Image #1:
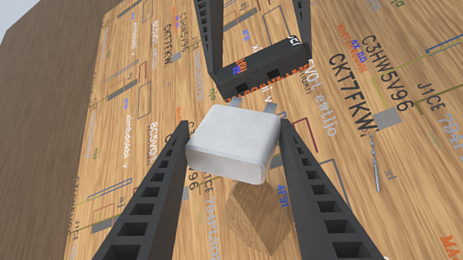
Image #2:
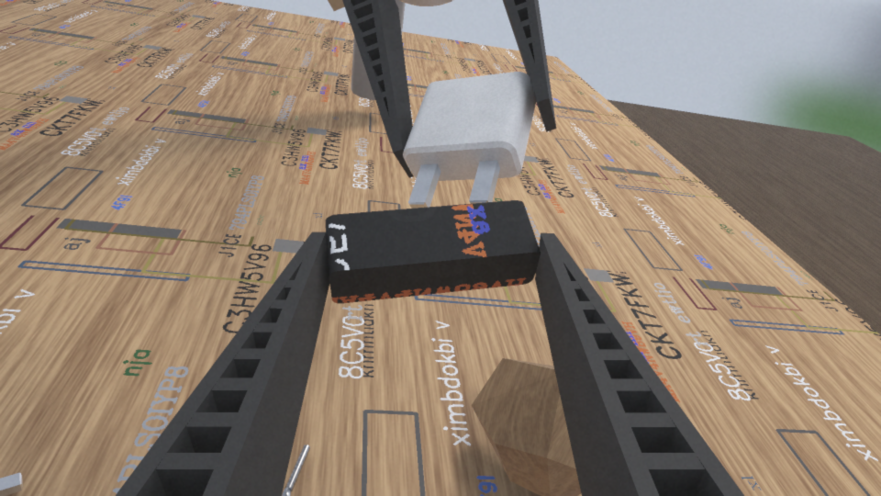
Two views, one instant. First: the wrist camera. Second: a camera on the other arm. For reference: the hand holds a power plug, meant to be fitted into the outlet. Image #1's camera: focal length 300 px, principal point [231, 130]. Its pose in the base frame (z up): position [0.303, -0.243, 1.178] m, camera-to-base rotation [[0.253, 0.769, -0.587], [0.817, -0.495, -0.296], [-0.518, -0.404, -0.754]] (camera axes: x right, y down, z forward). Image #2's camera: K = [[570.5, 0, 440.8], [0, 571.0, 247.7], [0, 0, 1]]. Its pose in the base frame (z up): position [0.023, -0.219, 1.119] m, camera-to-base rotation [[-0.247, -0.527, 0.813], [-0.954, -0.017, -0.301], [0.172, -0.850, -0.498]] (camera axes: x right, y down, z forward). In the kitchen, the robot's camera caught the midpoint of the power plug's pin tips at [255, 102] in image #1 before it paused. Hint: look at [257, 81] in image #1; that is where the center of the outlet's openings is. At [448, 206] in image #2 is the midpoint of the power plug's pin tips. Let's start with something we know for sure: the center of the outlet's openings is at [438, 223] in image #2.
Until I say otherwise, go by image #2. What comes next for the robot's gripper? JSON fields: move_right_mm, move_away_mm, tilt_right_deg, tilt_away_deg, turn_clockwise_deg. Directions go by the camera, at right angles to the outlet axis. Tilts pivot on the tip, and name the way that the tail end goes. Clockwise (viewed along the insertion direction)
{"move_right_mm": -4.4, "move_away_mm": -7.5, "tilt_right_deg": -23, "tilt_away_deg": -1, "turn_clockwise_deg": -23}
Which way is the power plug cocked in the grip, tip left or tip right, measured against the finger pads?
left
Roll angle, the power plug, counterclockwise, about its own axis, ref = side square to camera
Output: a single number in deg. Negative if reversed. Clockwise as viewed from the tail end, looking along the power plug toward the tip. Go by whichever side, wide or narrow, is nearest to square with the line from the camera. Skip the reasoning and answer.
-28
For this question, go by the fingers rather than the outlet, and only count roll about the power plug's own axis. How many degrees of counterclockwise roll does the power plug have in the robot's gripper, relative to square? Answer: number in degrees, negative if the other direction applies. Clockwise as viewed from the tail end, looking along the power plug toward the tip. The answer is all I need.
1
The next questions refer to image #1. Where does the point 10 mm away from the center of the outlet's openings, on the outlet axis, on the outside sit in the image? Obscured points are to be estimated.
[259, 88]
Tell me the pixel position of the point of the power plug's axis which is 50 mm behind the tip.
[227, 157]
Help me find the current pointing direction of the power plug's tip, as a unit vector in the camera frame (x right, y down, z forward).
[0.34, -0.62, 0.71]
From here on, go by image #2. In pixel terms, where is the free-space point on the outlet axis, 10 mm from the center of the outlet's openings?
[432, 199]
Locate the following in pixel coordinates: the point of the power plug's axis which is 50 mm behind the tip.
[478, 104]
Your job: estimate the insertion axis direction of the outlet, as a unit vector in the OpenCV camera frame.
[0.17, 0.79, -0.59]
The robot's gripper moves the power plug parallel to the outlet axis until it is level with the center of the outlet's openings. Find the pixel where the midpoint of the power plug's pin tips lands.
[454, 234]
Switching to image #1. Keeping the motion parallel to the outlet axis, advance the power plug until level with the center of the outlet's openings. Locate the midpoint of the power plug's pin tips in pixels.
[253, 92]
